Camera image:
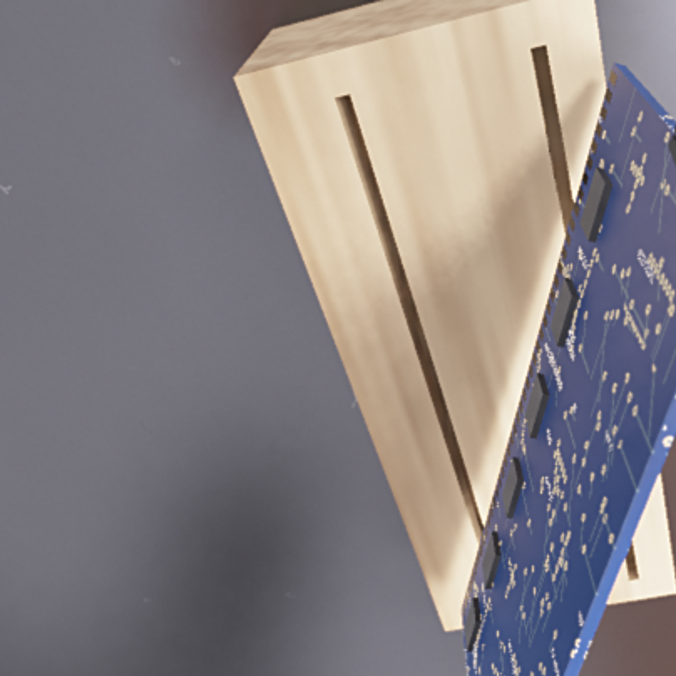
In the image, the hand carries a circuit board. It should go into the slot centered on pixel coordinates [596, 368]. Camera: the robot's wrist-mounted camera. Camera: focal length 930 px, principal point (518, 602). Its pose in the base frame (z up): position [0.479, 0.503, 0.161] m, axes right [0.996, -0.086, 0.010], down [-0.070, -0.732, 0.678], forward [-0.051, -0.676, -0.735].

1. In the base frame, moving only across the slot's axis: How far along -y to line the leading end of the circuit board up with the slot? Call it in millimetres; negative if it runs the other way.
0
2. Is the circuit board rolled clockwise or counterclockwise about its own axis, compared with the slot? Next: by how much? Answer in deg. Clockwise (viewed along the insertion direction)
27 deg clockwise
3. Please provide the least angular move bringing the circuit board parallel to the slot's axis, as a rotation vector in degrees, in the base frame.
[1, -6, 0]
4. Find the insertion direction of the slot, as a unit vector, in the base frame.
[0.00, 0.00, -1.00]
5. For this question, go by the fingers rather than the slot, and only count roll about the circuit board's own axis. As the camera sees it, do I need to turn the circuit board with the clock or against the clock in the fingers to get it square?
with
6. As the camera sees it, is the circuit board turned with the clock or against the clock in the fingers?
against
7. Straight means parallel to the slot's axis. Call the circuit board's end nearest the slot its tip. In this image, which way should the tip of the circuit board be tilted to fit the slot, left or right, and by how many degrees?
Right, 6 degrees
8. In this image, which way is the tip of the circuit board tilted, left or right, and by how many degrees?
Left, 6 degrees
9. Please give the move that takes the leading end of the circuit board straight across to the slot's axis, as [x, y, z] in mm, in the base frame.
[11.1, -0.4, 0.0]
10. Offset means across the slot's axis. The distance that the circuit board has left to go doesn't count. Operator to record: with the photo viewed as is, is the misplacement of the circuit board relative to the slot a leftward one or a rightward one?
Leftward
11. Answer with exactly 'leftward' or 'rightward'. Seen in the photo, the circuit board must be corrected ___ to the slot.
rightward
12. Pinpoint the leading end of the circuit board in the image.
(526, 389)
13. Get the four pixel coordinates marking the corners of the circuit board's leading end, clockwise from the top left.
(607, 82), (619, 85), (471, 600), (463, 599)
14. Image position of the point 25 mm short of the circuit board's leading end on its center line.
(548, 479)
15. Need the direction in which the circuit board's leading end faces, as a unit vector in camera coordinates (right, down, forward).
[-0.11, -0.65, 0.75]
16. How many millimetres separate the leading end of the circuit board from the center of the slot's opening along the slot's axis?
6 mm
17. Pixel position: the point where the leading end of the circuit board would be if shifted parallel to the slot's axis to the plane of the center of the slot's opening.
(526, 372)
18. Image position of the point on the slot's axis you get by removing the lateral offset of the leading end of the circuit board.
(598, 386)
